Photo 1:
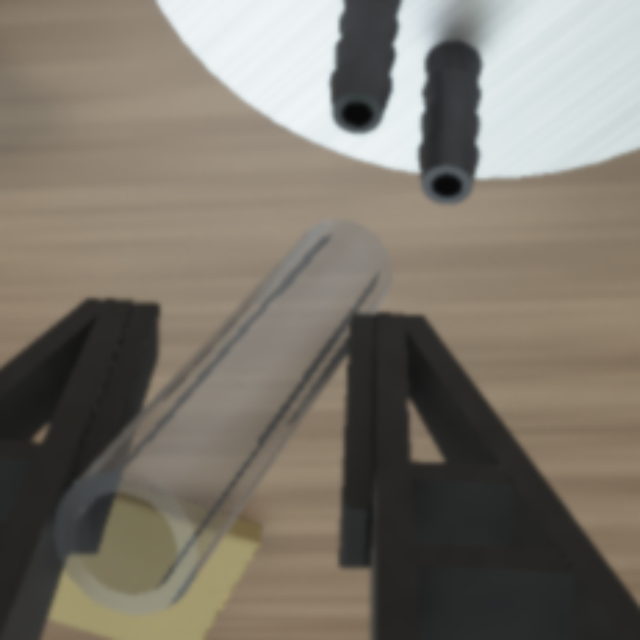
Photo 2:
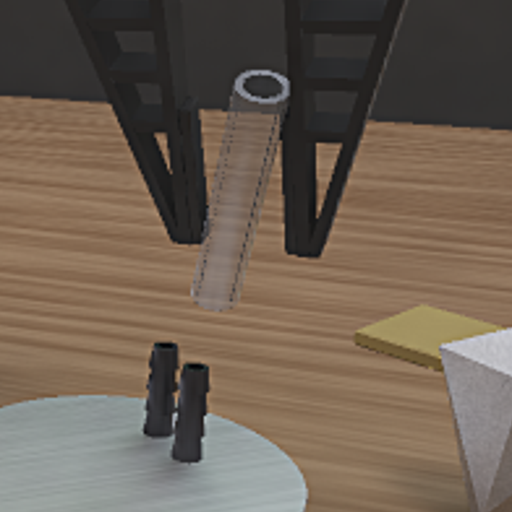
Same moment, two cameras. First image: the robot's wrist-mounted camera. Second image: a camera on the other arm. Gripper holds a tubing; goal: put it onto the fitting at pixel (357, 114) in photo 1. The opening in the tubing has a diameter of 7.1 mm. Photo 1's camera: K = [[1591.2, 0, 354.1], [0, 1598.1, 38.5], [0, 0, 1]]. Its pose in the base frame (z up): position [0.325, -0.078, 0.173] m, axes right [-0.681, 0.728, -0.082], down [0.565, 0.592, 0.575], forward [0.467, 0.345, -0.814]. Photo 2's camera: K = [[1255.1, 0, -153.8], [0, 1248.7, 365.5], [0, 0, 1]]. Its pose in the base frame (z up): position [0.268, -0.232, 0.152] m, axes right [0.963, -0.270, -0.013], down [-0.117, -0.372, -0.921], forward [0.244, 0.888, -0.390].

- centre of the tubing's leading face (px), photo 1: (343, 268)
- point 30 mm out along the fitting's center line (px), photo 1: (328, 334)
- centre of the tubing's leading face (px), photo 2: (214, 295)
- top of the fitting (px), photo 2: (195, 366)
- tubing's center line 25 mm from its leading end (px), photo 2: (235, 205)
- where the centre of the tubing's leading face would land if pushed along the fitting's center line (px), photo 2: (208, 354)
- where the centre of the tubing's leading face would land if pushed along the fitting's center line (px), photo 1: (354, 177)
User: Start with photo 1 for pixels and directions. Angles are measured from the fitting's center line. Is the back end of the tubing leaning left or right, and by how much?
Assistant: Left, 13°
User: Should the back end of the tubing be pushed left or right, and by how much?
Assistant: Right, 13°
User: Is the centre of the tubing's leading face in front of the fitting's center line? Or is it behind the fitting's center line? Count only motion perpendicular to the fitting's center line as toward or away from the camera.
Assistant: behind
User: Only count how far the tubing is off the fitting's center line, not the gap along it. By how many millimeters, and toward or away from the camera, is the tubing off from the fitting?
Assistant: 8.1 mm away from the camera.
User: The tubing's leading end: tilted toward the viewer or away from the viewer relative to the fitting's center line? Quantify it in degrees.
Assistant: 22° away
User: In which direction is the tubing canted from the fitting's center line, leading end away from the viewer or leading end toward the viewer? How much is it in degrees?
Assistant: 22° away
